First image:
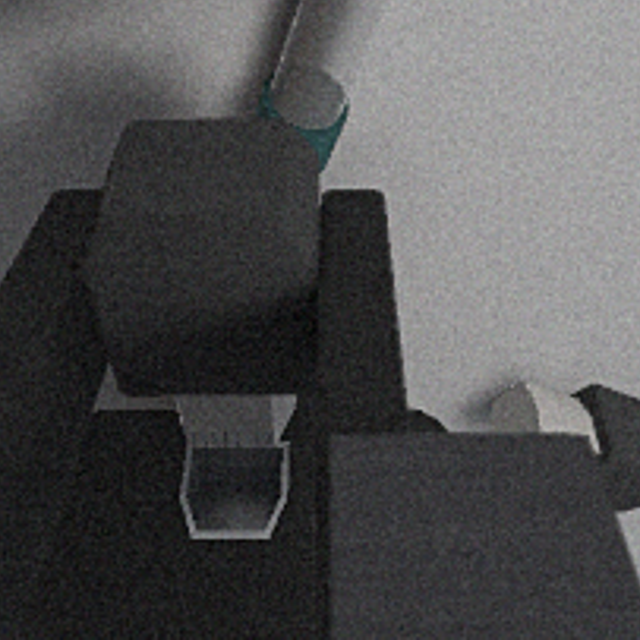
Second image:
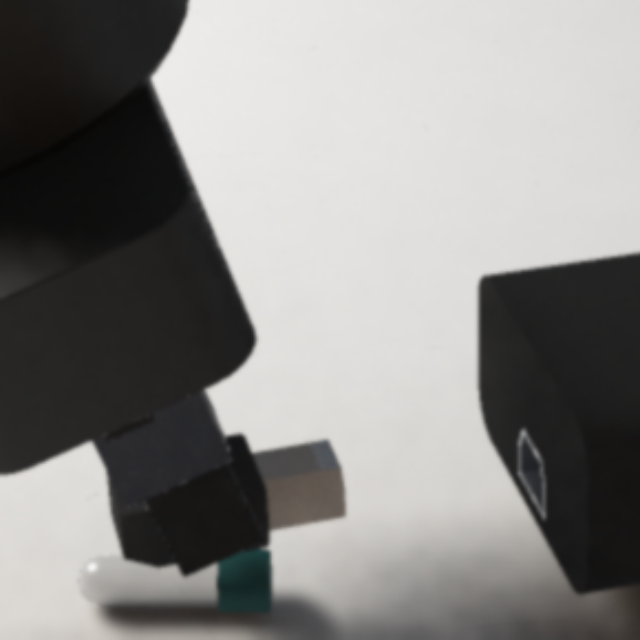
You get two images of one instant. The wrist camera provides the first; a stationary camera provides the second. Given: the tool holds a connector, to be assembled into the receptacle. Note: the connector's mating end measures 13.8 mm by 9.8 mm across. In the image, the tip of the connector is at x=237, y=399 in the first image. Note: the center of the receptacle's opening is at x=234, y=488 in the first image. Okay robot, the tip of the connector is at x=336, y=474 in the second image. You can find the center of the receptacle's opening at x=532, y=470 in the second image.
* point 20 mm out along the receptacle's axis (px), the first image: x=224, y=428
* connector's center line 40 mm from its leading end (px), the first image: x=203, y=182
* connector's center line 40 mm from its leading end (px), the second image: x=128, y=512
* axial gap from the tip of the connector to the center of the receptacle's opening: 38 mm
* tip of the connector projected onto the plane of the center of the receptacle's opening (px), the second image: x=526, y=443
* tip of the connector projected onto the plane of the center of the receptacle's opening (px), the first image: x=254, y=520
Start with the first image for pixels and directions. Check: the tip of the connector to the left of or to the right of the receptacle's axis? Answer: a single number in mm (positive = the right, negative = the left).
2
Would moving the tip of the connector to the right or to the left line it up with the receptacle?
left
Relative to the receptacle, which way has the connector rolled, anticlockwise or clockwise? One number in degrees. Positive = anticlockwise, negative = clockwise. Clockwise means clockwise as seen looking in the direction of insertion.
0
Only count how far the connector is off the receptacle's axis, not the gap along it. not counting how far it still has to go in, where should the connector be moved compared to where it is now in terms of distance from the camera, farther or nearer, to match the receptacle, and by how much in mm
farther, 5 mm
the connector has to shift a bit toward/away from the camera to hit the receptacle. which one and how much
away, 5 mm
